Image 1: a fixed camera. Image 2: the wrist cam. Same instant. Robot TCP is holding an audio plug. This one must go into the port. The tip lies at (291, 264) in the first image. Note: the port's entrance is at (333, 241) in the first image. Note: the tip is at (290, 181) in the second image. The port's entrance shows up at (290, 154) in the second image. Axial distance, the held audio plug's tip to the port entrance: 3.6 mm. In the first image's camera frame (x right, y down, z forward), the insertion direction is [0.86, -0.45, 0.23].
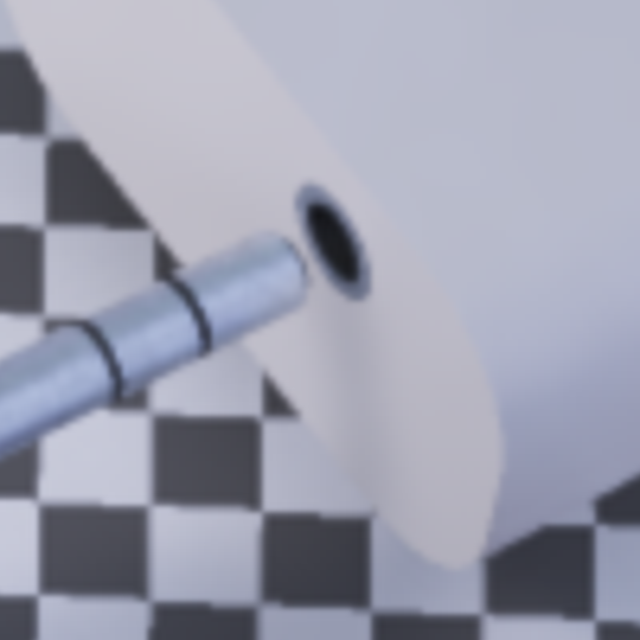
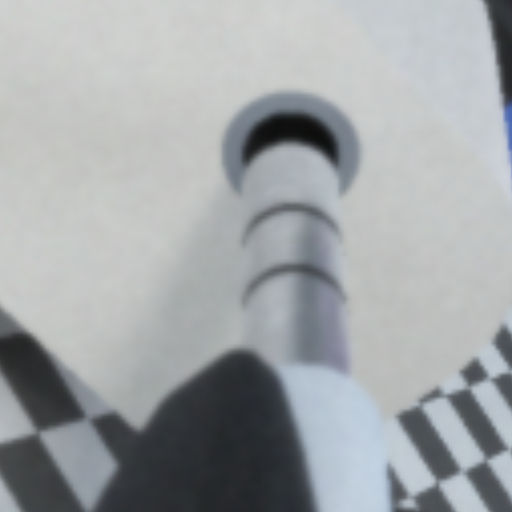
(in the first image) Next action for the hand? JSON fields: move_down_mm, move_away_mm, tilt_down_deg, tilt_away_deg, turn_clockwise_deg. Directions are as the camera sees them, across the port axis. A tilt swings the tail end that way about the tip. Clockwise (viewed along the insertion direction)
{"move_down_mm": 0.0, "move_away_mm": 0.0, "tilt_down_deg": 1, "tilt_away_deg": 2, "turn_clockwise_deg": 0}
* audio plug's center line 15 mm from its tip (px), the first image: (116, 350)
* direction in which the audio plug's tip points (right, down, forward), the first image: [0.86, -0.43, 0.27]
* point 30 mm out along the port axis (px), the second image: (284, 411)
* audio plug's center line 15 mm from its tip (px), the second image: (294, 297)
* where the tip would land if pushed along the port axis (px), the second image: (290, 154)
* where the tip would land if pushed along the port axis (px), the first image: (333, 241)
